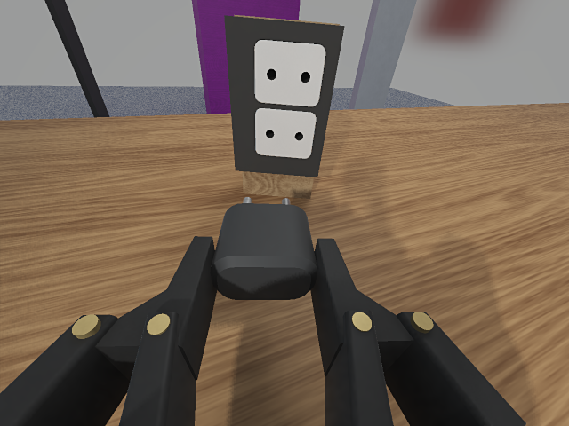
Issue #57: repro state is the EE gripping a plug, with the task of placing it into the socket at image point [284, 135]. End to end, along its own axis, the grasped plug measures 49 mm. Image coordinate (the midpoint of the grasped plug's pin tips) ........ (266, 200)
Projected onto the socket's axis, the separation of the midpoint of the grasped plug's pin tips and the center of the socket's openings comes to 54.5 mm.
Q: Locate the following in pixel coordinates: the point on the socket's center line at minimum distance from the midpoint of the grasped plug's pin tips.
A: (279, 175)
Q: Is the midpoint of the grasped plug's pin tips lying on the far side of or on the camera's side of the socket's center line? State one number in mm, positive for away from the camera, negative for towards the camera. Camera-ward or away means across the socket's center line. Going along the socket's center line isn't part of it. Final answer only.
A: +15.1
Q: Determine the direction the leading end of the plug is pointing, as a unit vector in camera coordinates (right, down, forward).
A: [-0.05, -0.62, 0.79]
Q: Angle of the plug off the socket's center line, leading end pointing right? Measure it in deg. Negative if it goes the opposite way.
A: -5
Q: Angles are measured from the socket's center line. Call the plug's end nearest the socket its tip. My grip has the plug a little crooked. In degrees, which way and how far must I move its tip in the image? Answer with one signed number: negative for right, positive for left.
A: -5°
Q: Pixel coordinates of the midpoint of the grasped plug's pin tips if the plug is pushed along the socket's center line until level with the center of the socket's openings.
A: (274, 155)
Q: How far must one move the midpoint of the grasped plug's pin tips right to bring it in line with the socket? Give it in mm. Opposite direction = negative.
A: +4.2
